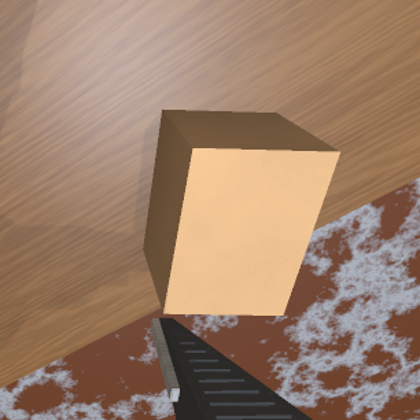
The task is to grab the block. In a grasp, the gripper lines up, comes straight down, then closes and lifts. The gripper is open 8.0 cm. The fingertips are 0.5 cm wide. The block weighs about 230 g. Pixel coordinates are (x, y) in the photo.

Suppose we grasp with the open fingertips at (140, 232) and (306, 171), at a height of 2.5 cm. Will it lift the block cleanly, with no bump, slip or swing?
Yes
